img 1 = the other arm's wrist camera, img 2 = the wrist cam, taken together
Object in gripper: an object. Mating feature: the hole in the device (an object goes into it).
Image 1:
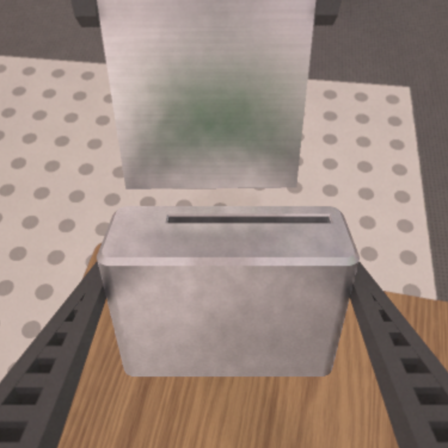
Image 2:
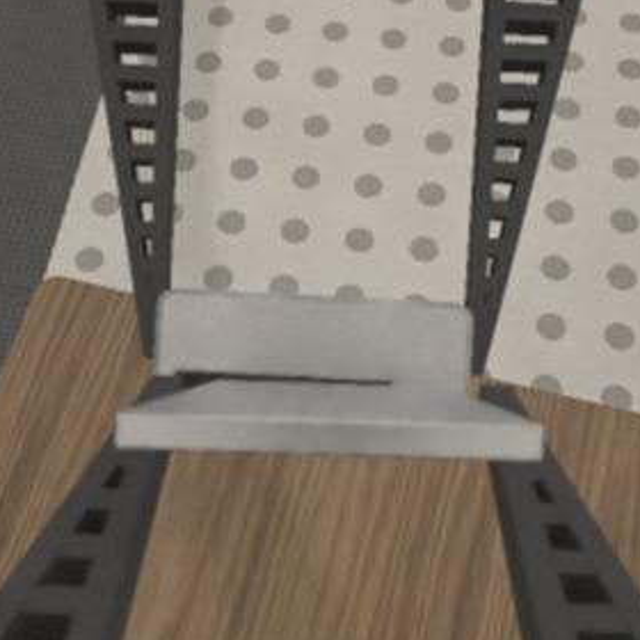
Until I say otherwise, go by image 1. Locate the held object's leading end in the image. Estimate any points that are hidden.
(211, 185)
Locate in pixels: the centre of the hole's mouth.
(249, 218)
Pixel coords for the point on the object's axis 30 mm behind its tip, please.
(208, 54)
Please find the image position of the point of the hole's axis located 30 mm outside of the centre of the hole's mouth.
(253, 102)
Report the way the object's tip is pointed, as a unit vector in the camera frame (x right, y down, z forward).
[0.00, 0.80, 0.60]
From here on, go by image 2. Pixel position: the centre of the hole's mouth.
(282, 385)
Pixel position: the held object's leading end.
(331, 393)
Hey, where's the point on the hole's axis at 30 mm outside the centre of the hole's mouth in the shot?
(271, 384)
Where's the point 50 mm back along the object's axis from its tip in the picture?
(329, 416)
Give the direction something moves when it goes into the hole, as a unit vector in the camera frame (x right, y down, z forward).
[0.01, -0.02, 1.00]
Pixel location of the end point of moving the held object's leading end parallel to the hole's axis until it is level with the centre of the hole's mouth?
(331, 393)
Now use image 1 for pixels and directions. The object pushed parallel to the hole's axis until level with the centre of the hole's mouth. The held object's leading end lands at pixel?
(212, 216)
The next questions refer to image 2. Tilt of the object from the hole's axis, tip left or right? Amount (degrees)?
0 deg
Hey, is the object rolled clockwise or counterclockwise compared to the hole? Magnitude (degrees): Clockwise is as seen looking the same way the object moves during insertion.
counterclockwise, 1 deg
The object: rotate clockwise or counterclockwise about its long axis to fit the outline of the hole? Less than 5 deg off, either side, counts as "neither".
neither
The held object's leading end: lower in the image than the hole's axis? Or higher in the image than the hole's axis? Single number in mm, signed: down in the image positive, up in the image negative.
1
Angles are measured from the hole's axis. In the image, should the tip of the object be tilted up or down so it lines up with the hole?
down
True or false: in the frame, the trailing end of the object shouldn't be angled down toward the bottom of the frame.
True
